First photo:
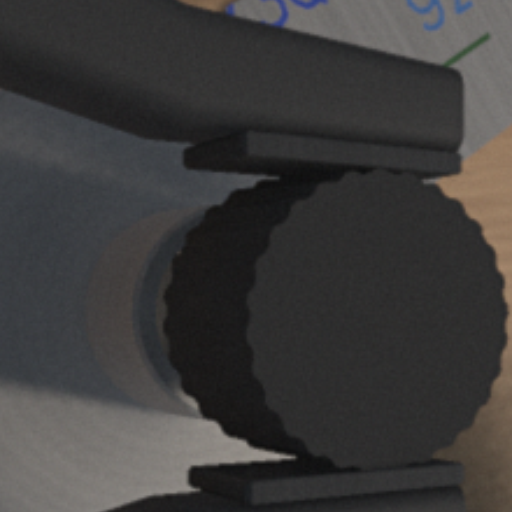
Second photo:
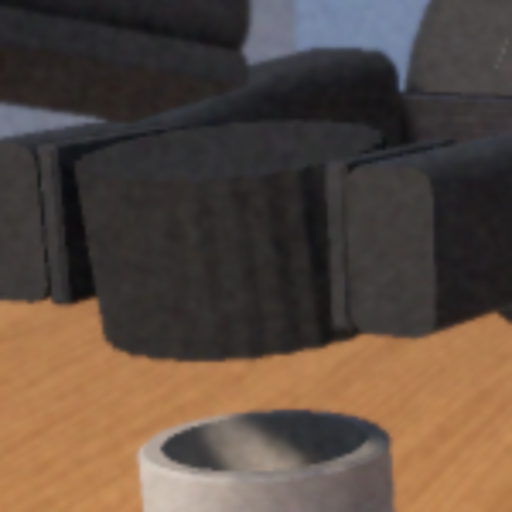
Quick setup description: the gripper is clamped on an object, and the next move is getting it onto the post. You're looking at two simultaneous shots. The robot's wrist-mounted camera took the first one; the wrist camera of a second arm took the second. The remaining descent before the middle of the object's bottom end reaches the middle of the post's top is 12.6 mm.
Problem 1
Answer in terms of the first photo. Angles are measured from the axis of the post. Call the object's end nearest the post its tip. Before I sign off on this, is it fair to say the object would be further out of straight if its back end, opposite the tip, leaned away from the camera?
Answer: Yes
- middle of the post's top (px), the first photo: (249, 314)
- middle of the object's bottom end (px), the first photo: (300, 316)
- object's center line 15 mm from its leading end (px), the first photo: (379, 321)
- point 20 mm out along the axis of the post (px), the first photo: (333, 316)
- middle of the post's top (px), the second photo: (265, 441)
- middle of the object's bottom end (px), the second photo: (254, 318)
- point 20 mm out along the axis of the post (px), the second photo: (248, 244)
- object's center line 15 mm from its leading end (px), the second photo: (233, 167)
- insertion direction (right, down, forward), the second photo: [0.02, 0.93, 0.36]
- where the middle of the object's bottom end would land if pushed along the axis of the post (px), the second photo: (264, 441)
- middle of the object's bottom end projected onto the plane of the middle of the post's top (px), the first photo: (249, 314)
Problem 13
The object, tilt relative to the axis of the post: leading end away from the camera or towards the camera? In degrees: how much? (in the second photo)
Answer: away, 2°
